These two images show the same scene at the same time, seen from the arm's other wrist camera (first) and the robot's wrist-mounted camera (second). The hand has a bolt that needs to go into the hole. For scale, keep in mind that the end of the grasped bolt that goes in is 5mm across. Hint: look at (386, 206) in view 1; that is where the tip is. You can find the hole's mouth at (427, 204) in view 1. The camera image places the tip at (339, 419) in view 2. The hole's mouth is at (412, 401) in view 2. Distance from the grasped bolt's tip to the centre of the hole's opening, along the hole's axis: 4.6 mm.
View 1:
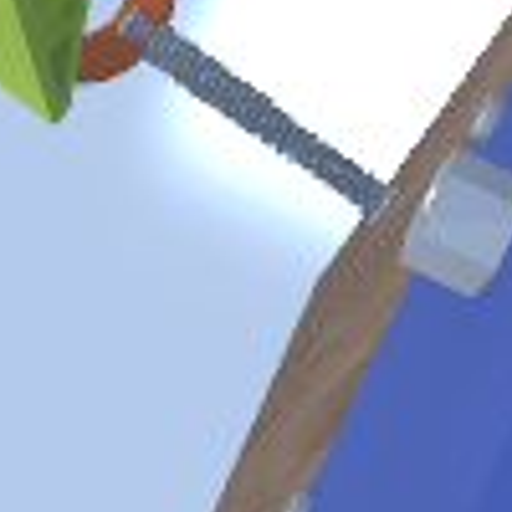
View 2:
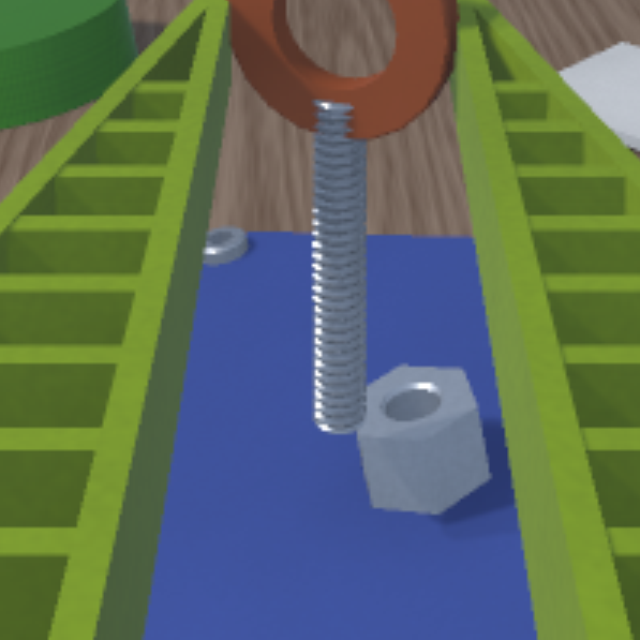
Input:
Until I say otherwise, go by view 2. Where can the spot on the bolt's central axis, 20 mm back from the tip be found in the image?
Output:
(339, 219)

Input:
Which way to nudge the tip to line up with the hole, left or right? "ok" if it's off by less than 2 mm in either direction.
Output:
right

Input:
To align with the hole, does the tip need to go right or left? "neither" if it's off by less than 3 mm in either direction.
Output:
right

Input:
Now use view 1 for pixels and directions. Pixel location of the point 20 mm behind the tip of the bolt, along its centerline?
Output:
(219, 87)

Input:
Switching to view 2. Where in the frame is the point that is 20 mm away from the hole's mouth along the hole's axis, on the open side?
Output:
(376, 214)

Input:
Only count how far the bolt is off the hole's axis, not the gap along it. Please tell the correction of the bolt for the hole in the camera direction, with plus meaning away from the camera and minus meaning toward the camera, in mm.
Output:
+8 mm

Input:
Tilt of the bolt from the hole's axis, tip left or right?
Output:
left

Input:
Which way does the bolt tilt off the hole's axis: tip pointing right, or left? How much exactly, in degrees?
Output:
10° left

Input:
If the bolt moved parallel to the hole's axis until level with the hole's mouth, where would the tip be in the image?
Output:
(348, 464)

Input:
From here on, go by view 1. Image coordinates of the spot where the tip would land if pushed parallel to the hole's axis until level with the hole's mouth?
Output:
(430, 228)
